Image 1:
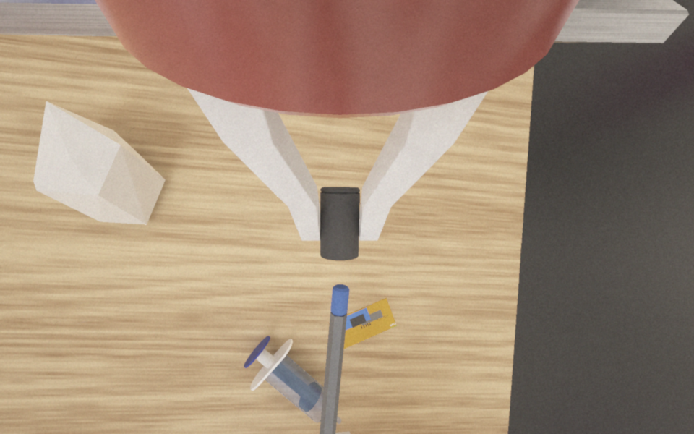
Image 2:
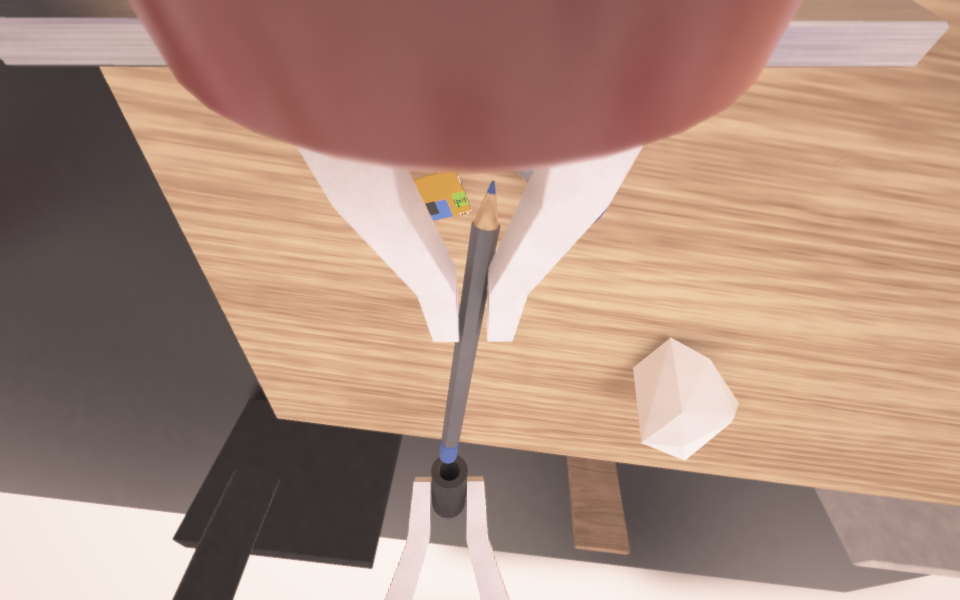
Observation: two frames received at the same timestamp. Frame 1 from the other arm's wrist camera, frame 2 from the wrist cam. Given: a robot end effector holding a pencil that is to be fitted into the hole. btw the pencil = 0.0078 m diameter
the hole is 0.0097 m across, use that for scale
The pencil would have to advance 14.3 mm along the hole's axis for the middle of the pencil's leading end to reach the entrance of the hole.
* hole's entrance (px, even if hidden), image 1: (339, 254)
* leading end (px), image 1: (341, 286)
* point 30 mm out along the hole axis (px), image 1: (338, 317)
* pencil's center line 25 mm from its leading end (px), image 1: (336, 338)
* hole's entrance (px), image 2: (449, 470)
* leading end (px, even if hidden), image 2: (447, 456)
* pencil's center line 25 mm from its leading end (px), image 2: (453, 423)
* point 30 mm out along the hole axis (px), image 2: (450, 432)
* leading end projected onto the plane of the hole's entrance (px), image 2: (447, 473)
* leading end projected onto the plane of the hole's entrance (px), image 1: (341, 255)

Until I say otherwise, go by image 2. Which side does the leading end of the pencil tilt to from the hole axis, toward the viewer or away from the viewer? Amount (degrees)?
1° away

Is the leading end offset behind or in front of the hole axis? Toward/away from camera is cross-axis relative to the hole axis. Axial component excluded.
in front

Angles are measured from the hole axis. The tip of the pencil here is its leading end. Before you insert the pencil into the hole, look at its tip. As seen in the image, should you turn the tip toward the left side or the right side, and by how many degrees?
The right side, 4 degrees

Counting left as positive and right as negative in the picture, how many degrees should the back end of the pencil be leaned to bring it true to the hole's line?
4°

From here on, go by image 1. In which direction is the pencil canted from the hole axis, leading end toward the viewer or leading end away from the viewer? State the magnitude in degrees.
1° away
